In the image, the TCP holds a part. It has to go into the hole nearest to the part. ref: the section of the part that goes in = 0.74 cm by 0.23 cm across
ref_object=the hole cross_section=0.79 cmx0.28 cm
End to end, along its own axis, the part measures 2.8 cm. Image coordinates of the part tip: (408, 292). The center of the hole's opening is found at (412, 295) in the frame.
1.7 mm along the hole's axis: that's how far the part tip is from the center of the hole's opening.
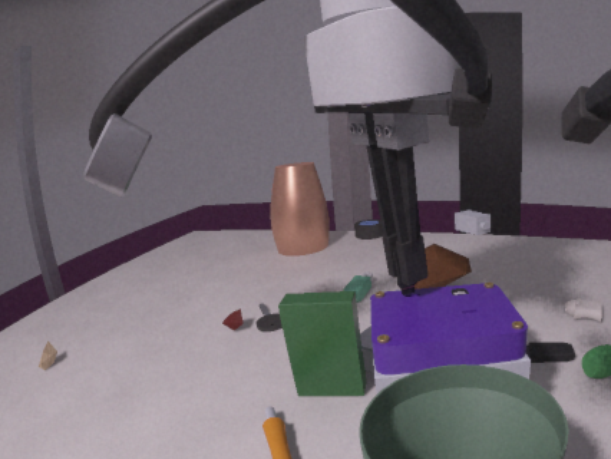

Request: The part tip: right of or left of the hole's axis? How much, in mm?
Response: Left, 2 mm
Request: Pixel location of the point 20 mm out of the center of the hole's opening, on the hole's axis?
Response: (410, 261)
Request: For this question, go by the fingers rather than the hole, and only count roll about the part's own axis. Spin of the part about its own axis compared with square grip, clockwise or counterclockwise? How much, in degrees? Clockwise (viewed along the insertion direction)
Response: Can't tell exactly from this view: somewhere between 34° clockwise and 16° counterclockwise. A closer look or another angle would help.
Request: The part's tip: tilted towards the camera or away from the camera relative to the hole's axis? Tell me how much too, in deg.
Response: Unclear from this view: somewhere between 8° towards and 20° away. I'd look again from closer, or from another side.
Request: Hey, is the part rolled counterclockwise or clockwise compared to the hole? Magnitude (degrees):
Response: Can't tell exactly from this view: probably between 32° clockwise and 19° counterclockwise. I'd look again from closer, or from another side.
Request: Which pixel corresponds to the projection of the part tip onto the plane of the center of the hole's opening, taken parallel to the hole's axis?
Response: (408, 295)
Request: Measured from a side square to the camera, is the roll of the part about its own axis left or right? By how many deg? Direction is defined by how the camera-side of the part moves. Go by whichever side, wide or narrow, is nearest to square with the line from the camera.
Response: Hard to tell from this view: somewhere between 14° left and 37° right. I'd look again from closer, or from another side.
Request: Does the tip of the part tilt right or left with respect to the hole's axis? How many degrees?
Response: Unclear from this view: somewhere between 10° left and 18° right. A closer look or another angle would help.
